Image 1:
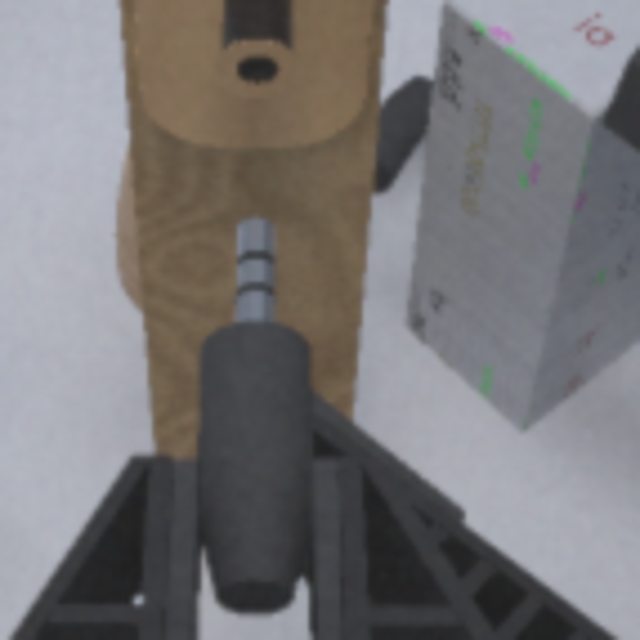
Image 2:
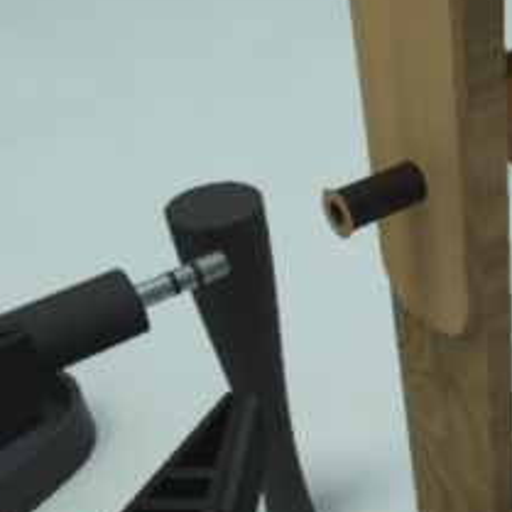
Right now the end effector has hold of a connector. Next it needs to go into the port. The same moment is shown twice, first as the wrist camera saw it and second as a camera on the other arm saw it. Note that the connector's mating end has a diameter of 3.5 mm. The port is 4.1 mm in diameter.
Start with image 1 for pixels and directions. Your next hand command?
It's lined up and straight, so slide it straight in.
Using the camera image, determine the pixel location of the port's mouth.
(257, 69)
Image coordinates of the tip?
(256, 225)
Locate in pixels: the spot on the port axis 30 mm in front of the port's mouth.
(255, 319)
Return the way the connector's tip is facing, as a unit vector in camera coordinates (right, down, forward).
[0.00, -0.82, 0.57]
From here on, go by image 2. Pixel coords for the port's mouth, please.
(337, 213)
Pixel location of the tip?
(224, 261)
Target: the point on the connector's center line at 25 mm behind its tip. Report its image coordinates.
(53, 333)
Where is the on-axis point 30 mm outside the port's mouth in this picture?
(156, 289)
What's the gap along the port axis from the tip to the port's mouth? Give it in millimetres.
19.4 mm
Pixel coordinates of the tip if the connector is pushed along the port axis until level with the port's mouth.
(337, 214)
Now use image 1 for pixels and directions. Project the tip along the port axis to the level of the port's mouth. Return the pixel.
(257, 70)
